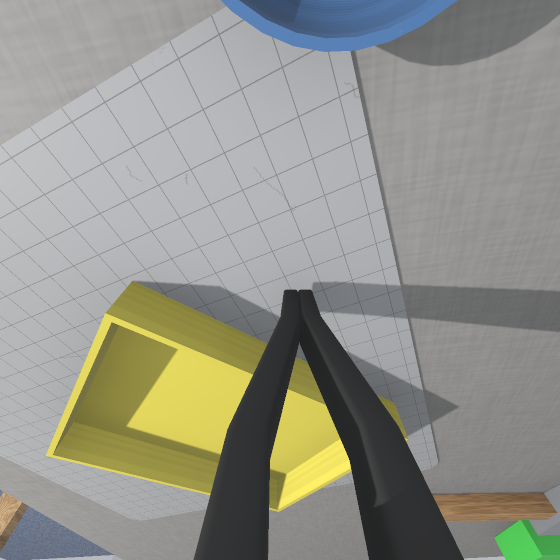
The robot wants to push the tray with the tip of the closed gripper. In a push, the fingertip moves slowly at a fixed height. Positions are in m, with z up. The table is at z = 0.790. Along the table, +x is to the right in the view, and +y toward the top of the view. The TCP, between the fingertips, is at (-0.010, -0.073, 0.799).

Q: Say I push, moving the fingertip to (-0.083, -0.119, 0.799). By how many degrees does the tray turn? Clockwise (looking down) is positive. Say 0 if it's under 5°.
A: -20
